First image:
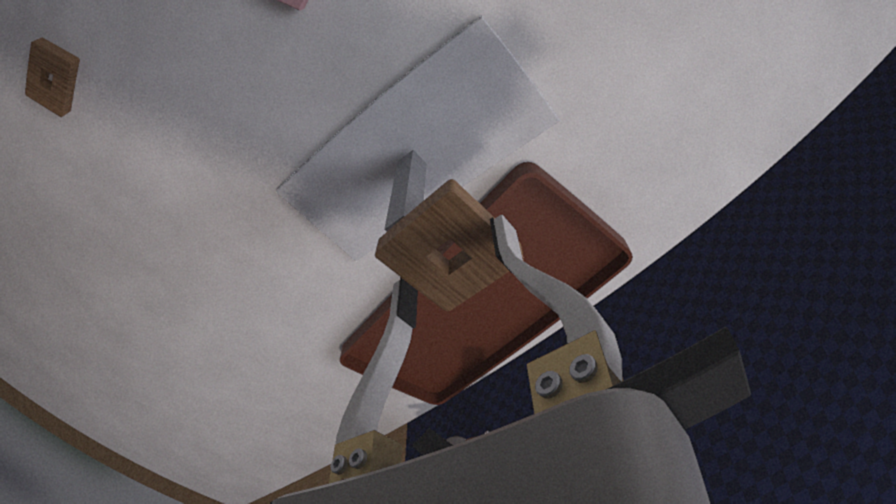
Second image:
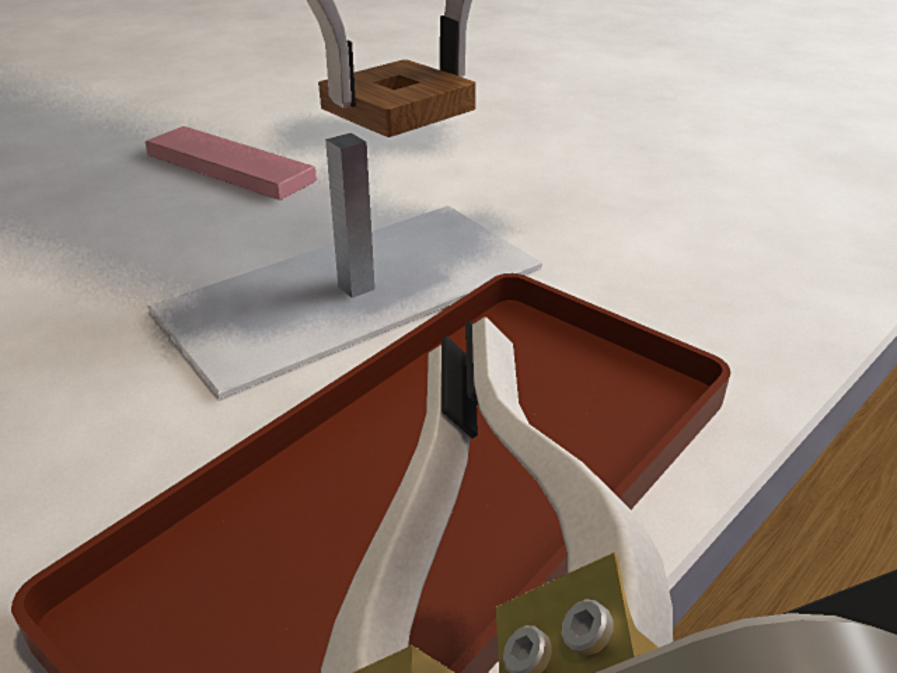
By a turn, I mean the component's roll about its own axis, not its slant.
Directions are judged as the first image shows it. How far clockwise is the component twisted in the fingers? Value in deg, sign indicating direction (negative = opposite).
-5
